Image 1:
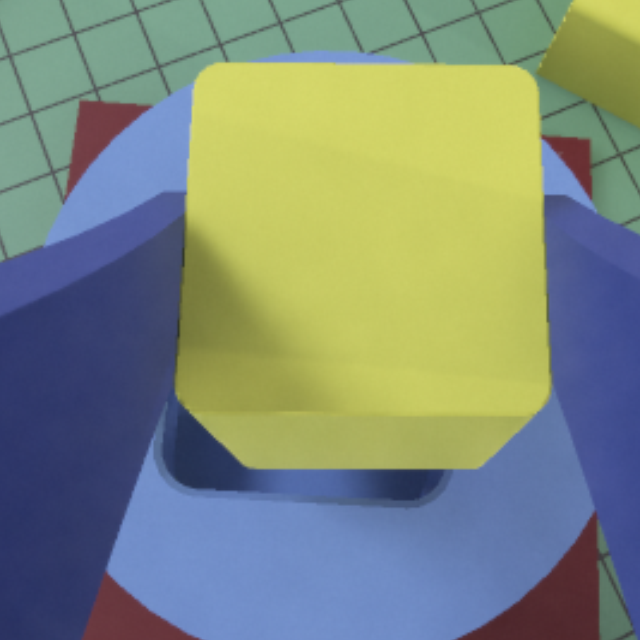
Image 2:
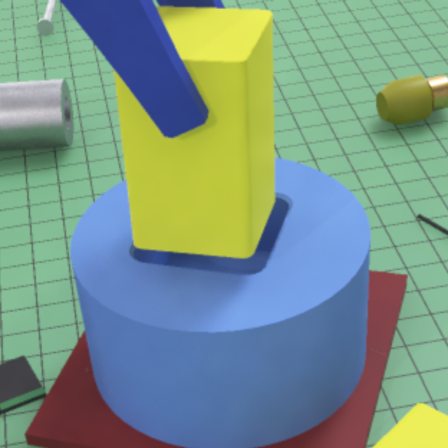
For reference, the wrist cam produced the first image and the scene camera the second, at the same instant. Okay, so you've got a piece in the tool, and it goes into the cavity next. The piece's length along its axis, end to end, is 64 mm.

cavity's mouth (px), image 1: (312, 348)
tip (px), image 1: (364, 339)
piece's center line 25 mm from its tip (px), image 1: (364, 305)
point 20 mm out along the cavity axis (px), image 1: (317, 324)
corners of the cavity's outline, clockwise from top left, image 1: (188, 205), (453, 224), (445, 502), (156, 486)
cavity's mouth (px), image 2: (212, 226)
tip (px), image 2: (206, 221)
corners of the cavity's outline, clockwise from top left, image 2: (170, 183), (293, 196), (260, 275), (127, 258)
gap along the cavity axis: 7.5 mm
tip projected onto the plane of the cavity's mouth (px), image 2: (207, 240)
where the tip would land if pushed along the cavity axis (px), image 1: (360, 347)
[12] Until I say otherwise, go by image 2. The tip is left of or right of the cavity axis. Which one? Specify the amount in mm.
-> left, 2.0 mm
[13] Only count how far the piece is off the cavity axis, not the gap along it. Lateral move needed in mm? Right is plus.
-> 2.0 mm
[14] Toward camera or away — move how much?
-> 7.7 mm away from the camera.
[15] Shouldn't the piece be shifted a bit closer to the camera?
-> No
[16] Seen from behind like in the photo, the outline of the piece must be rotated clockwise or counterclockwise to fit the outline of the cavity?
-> clockwise
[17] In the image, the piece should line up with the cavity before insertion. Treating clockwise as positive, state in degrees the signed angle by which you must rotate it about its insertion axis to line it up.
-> +2°
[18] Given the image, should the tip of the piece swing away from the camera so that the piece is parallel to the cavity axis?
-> yes
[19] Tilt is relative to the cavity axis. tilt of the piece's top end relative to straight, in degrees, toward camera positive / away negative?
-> -4°
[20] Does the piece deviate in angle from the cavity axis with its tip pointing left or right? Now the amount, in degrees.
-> left, 1°
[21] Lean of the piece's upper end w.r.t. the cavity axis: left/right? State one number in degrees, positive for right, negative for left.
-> 1
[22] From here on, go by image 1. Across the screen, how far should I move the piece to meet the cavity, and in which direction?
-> 7.9 mm to the left
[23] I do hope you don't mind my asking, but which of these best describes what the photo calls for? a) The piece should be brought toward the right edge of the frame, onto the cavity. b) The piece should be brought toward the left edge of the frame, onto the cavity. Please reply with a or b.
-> b
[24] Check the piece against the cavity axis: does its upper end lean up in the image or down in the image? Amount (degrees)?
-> 0°
